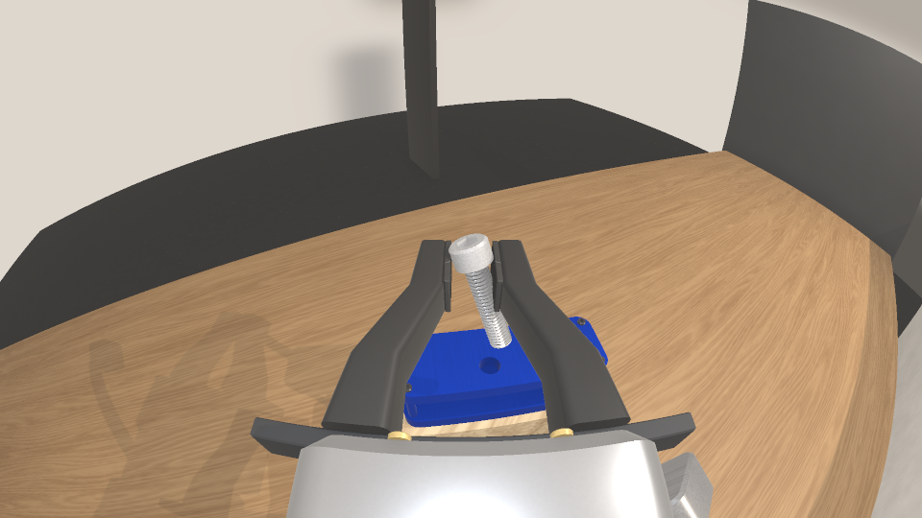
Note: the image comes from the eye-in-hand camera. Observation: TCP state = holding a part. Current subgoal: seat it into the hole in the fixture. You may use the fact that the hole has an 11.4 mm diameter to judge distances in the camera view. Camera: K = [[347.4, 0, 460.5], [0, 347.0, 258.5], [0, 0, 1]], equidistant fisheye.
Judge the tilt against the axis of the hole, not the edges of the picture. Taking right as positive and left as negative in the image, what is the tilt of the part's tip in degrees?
20°
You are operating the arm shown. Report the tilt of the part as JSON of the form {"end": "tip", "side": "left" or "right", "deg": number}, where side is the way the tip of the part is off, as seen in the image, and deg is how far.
{"end": "tip", "side": "right", "deg": 20}
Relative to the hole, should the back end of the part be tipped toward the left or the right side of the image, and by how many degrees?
Toward the right side, 20 degrees
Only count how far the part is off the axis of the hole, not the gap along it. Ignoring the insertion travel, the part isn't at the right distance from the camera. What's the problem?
It's too close to the camera.
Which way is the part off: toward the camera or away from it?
Toward the camera, 11.0 mm.
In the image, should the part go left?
Yes
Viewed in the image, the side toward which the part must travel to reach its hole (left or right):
Left
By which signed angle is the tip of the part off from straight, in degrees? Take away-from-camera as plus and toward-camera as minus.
-8°
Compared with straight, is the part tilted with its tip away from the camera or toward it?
It's tilted with its tip toward the camera.
